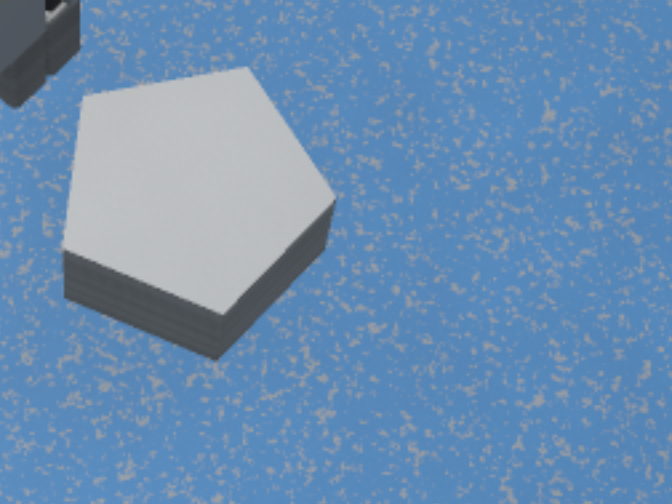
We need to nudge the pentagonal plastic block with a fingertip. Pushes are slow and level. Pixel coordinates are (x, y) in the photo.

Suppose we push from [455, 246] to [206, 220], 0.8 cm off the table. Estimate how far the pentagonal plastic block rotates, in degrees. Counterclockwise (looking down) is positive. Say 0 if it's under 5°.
0
